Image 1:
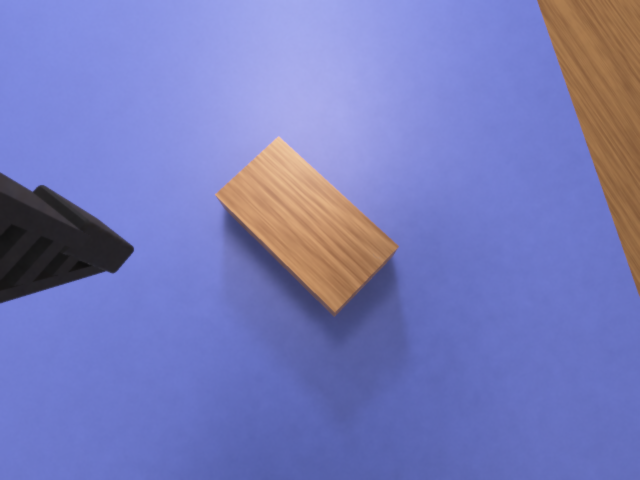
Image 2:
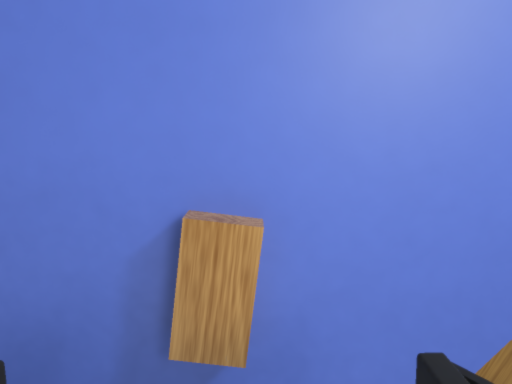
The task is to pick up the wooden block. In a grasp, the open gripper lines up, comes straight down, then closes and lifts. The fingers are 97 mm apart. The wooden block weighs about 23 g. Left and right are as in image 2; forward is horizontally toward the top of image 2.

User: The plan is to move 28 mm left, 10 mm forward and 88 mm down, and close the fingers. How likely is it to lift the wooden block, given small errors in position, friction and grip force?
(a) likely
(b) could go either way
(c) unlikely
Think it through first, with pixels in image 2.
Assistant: Open fingertips: [56, 240] and [277, 237]
Their height above the table: 9 mm
Way in: clear.
The fingers overlap it by 8 mm from their tips.
Width at the pads: 36 mm
Once gripped, the pads press on it about 5° from head-on.
Weight: about 23 g
Center of mass: [216, 287], 23 mm horizontally from the middle of where it's gripped
The pads can hold that.
Answer: a
